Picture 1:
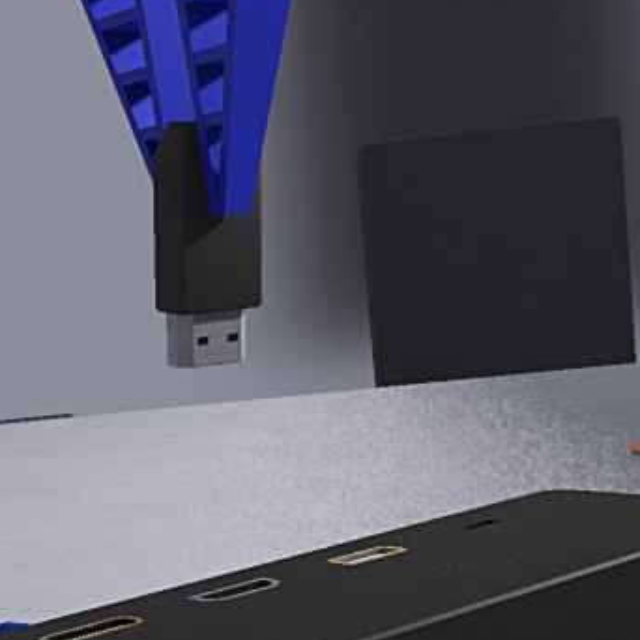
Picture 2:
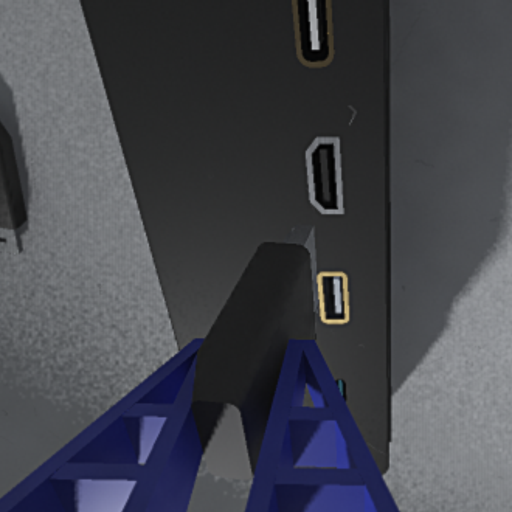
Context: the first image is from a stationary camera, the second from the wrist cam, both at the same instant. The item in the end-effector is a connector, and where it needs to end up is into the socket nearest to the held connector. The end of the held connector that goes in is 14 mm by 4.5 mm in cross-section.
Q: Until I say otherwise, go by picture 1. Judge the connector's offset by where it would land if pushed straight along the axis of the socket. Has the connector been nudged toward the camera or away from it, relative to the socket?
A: Toward it
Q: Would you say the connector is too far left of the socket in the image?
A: Yes
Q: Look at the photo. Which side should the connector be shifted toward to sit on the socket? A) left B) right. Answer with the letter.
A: B
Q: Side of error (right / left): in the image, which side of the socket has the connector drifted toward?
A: Left
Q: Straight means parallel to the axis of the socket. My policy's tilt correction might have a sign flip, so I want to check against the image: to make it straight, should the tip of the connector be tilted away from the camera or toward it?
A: The tip should be tilted toward the camera.
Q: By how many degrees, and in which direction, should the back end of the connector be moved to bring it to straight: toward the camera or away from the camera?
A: 5°, away from the camera
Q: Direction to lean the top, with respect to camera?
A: Away from the camera.
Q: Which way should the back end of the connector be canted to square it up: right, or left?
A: It should be canted left.
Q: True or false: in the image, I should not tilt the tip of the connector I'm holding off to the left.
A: True
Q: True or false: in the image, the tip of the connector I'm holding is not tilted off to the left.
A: False
